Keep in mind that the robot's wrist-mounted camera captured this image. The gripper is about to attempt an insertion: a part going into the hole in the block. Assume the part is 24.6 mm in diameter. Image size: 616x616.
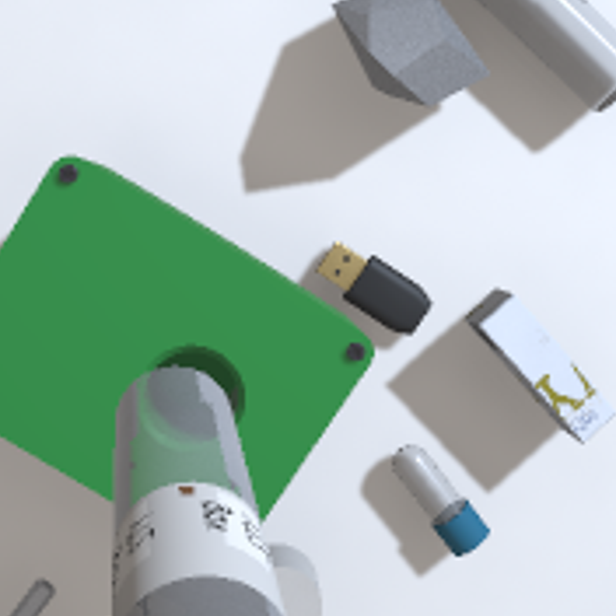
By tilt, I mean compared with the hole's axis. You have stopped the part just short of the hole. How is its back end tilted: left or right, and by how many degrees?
Right, 5.0°
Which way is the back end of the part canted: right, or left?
It's canted right.
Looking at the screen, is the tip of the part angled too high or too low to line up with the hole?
Too high
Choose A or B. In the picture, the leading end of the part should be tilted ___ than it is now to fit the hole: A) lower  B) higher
A
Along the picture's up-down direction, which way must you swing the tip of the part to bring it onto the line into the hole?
Downward
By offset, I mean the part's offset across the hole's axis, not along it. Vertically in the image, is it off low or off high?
High
